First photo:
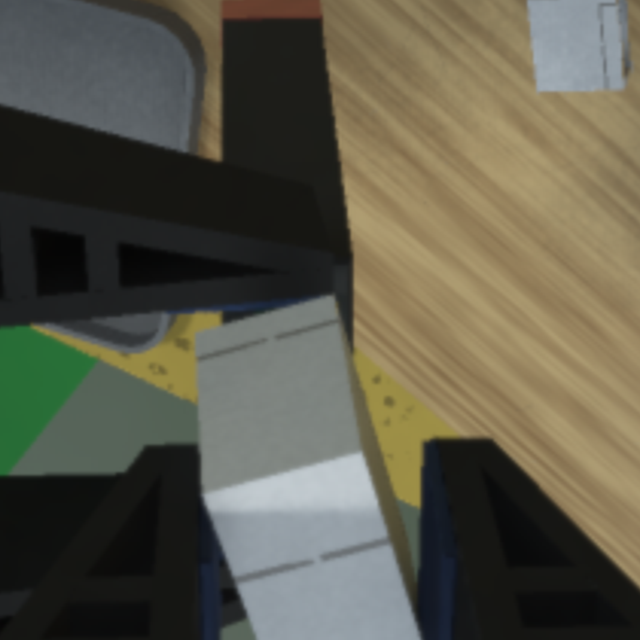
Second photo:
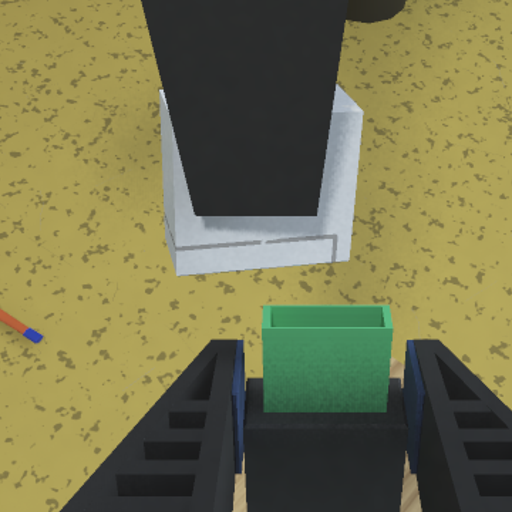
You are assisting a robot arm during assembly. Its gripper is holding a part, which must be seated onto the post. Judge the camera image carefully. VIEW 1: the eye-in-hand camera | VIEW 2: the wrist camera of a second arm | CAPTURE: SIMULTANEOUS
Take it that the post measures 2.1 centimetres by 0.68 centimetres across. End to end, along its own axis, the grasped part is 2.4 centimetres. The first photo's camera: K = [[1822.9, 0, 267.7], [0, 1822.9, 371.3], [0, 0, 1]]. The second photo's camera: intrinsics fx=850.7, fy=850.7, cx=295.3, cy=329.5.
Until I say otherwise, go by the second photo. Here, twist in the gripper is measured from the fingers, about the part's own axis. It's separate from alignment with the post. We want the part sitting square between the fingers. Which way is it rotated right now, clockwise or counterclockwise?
Right now it's rotated counterclockwise, by 15°.

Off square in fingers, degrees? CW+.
-15°

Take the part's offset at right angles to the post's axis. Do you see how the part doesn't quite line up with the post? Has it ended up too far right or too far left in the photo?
It's ended up too far left.

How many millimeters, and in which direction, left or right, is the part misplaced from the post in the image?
11 mm, left

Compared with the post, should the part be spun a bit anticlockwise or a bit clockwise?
clockwise

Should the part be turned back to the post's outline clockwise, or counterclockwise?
clockwise

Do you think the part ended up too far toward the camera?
No

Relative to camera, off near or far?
Far

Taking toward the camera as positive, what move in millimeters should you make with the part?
1 mm

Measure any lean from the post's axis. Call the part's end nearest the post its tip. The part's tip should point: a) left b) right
b

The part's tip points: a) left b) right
a

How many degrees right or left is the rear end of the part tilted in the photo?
3° right.

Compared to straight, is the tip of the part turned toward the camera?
Yes

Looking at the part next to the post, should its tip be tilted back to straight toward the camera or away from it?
Its tip should be tilted back away from the camera.

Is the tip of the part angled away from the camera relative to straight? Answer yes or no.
no
